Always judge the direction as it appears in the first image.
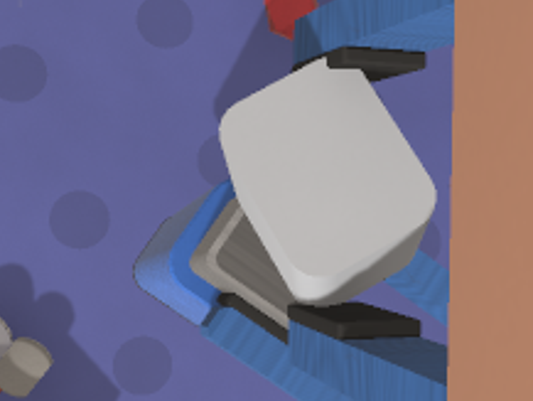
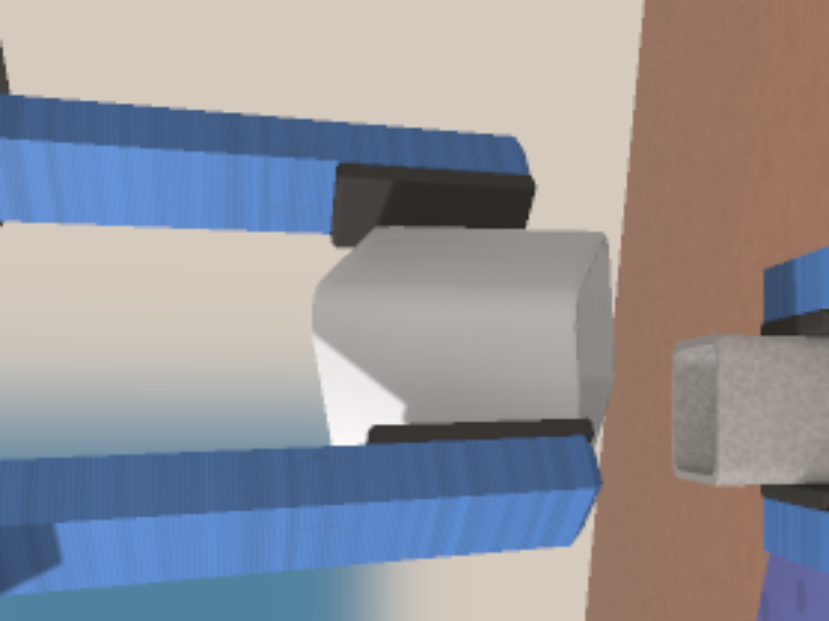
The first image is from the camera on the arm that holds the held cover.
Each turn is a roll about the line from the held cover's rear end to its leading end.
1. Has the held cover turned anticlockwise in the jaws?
yes
